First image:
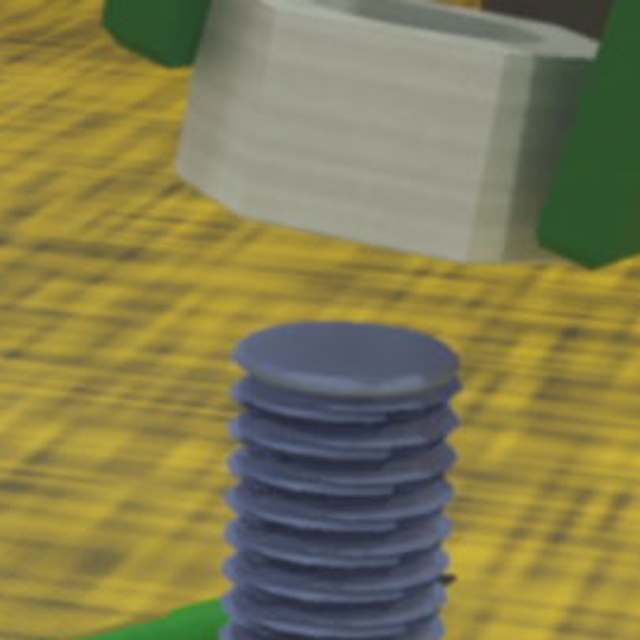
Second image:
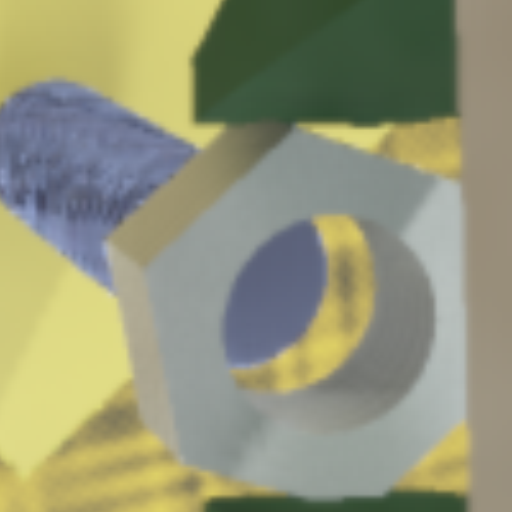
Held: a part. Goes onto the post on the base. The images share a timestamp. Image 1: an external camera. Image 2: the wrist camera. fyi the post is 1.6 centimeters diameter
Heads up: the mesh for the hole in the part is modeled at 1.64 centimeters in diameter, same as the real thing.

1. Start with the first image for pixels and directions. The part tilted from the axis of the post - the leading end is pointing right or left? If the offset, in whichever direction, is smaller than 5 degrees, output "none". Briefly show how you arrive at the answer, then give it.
Leading end at (385,219)
10 mm back along its center line: (413,71)
If it were straight, that would be at (394,71)
The difference has a component of 19.0 px right
At about 15.12 px/mm, that's 19.0 / 15.12 = 1.3 mm
Its tail end leans asin(1.3 / 10) = 7° that way, so its leading end points left
Final answer: left
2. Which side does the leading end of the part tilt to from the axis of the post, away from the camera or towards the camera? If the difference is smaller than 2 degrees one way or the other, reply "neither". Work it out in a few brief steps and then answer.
If it were straight, the part would be seen about 77° from end-on
It's seen about 82° from end-on
Its tail end leans 82 - 77 = 5° away from the camera, so its leading end points towards the camera
Final answer: towards
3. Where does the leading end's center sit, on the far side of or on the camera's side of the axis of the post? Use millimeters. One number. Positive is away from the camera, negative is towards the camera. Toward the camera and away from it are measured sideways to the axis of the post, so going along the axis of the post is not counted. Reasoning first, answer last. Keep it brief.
The first image: leading end at (385,219), post at (347,349)
The second image: leading end at (277,291), post at (246,281)
Let g be the gap along the axis, d the offset away from the first image's camera, and s the offset to the right in the first image
s ≈ 2.0 mm
In the first image it looks 8.8 mm out along the axis: 0.96 g + 0.27 d = 8.8
In the second image it looks -0.8 mm across the axis (down is positive): 0.83 d - 0.56 s = -0.8
Solving: g = 9.1 mm, d = 0.4 mm
Final answer: 0.4
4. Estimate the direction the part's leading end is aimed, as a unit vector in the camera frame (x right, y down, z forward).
[-0.17, 0.95, 0.27]
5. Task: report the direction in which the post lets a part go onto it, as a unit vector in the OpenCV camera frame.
[-0.04, 0.94, 0.35]
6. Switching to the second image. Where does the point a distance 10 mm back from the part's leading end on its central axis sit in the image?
(316,316)
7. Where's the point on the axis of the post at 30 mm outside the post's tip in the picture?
(410,392)
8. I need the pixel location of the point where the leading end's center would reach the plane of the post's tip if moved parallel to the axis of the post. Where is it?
(234,262)
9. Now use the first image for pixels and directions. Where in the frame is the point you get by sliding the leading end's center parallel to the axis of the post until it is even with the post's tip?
(377,348)
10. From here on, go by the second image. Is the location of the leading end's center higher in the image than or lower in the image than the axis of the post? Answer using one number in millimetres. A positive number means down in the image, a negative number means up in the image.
-1.8
